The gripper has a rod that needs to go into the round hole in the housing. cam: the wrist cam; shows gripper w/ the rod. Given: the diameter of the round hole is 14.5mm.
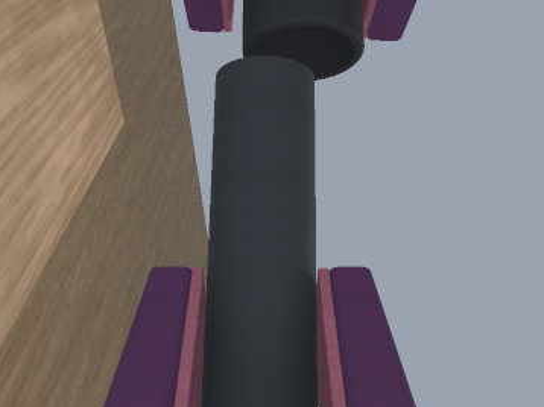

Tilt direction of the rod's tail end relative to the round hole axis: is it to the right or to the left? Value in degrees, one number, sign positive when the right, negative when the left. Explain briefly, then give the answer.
Tip at (265, 80)
30 mm back along its center line: (261, 298)
If it were straight, that would be at (264, 298)
The difference has a component of 3.6 px to the left
At about 8.05 px/mm, that's 3.6 / 8.05 = 0.4 mm
Its tail end leans asin(0.4 / 30) = 1° that way, so its tip points to the right
So: -1
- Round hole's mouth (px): (303, 54)
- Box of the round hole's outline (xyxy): [251, 26, 355, 78]
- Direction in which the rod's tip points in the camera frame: [0.02, -0.96, 0.29]
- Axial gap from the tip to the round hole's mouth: 3.9 mm
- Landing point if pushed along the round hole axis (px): (265, 55)
